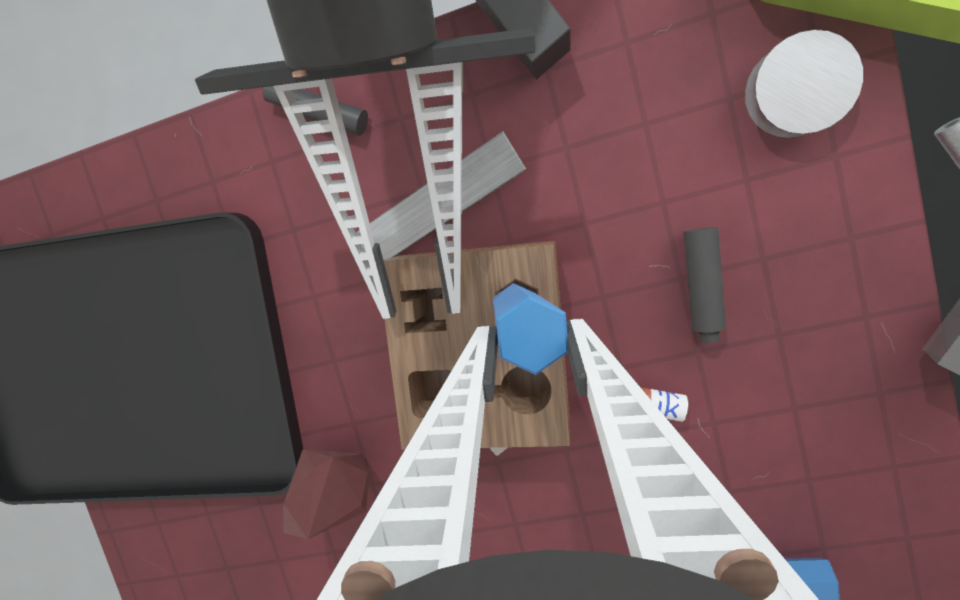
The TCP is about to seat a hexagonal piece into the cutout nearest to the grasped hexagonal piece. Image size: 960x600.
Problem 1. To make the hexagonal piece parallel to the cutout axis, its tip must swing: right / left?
right

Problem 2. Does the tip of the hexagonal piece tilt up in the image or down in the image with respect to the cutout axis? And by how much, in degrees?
down, 5 degrees

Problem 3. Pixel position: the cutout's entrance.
(517, 303)

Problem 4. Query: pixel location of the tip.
(515, 307)

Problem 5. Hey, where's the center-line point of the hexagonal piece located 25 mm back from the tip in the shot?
(518, 312)

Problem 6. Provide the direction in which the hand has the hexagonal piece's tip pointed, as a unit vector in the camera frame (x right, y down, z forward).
[0.02, -0.07, 1.00]

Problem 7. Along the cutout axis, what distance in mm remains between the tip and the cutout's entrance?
Can't tell exactly when looking along the axis: roughly 8 to 35 mm. A side view would settle it.
